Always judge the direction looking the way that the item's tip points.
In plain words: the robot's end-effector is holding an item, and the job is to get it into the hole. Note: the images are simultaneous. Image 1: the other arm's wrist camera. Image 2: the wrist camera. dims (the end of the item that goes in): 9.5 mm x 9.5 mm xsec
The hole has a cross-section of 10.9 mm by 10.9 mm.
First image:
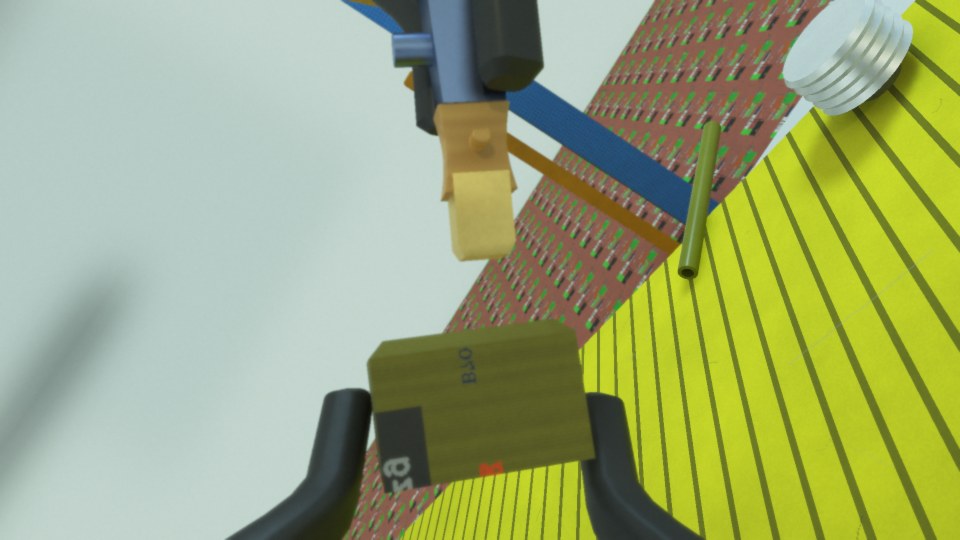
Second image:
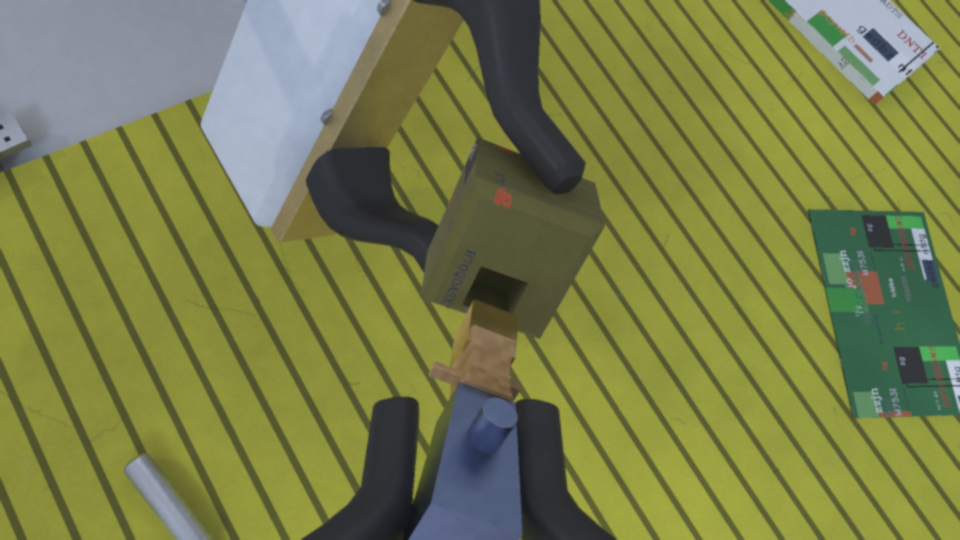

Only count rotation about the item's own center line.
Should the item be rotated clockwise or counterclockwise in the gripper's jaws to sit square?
counterclockwise
